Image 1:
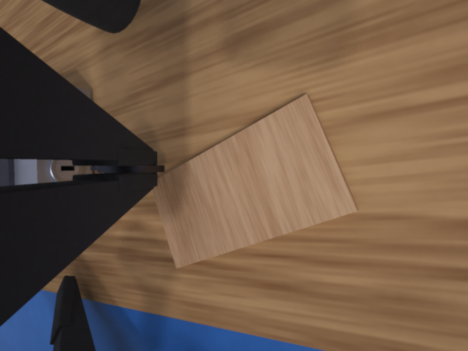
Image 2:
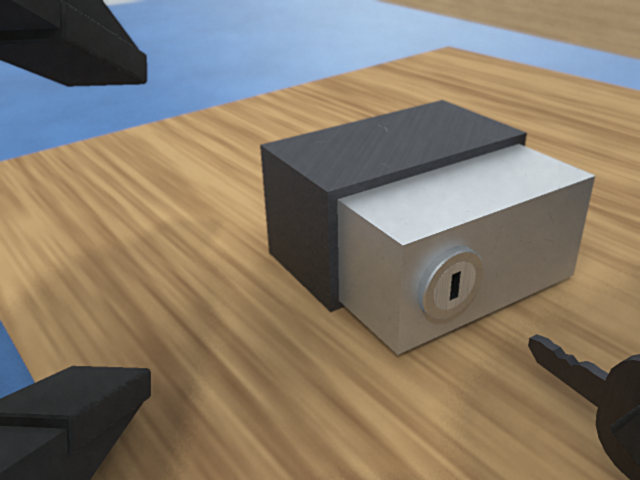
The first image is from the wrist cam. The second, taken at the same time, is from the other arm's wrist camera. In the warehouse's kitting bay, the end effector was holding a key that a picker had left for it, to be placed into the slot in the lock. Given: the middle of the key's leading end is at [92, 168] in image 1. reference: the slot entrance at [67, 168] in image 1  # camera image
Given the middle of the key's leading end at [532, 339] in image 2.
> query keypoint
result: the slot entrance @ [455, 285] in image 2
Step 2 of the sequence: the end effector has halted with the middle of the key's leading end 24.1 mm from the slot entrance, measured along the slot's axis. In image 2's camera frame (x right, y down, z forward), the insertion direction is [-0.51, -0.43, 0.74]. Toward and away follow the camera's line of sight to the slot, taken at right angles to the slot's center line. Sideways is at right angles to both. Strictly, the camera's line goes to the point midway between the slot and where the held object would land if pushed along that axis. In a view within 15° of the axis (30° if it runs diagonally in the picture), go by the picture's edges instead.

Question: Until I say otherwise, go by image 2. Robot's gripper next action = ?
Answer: It's lined up and straight, so push it straight in.
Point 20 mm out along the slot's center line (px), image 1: [87, 168]
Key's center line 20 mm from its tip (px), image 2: [613, 397]
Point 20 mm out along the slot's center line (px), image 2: [517, 329]
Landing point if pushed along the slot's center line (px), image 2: [455, 285]
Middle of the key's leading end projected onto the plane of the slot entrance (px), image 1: [67, 168]
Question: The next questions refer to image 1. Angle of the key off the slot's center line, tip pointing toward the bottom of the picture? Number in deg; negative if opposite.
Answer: 0.0
